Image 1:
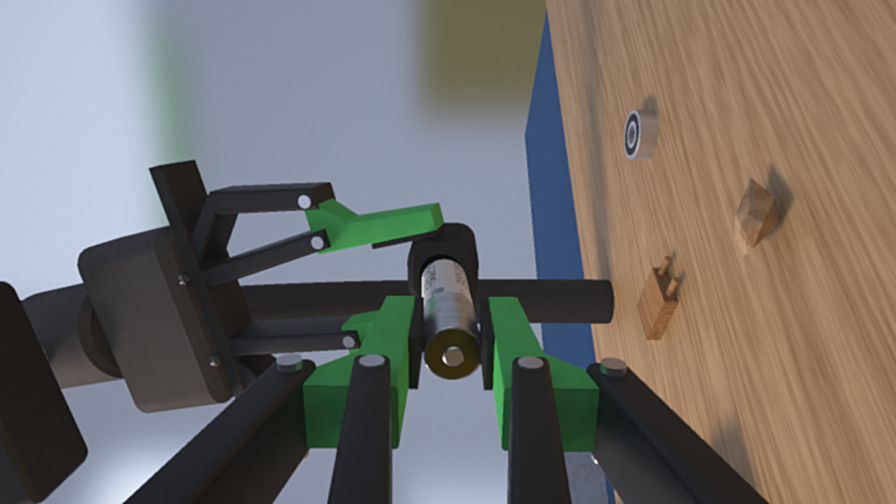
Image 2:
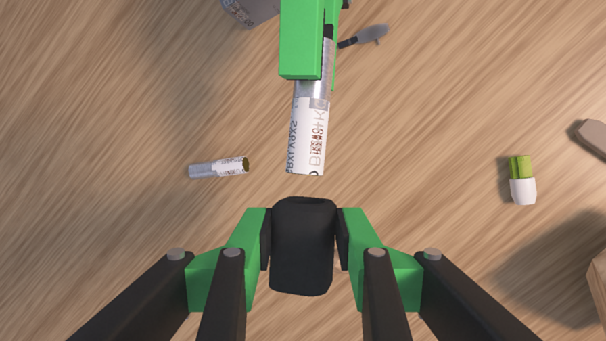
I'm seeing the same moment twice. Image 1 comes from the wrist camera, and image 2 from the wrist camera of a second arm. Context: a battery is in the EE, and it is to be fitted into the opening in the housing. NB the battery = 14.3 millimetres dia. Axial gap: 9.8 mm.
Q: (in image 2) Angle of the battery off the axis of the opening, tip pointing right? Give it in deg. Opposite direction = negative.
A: -3
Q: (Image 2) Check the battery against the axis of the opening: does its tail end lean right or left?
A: Right
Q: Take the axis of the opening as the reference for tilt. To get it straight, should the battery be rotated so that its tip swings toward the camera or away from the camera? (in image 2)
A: Away from the camera
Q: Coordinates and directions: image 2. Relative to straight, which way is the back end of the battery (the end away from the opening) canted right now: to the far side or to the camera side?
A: Far side
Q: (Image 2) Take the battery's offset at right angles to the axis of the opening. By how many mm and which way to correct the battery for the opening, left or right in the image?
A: 1.1 mm right
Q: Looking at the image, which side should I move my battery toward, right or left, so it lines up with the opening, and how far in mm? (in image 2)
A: Right, 1.1 mm
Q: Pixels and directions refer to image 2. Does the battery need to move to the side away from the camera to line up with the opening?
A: No
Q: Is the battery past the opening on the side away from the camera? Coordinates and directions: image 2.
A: Yes
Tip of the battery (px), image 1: (444, 280)
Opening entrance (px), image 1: (441, 274)
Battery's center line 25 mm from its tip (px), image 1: (448, 311)
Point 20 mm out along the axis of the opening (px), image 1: (439, 295)
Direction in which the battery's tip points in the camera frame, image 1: [-0.06, -0.31, 0.95]
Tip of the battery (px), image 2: (304, 174)
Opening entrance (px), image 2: (305, 200)
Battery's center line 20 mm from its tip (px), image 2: (309, 121)
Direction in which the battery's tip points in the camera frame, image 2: [-0.10, 1.00, 0.02]
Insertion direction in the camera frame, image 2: [-0.05, 1.00, 0.08]
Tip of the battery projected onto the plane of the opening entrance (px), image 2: (302, 199)
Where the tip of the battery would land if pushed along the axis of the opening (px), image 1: (444, 270)
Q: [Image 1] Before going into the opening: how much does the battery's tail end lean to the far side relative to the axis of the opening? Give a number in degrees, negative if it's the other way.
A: 1
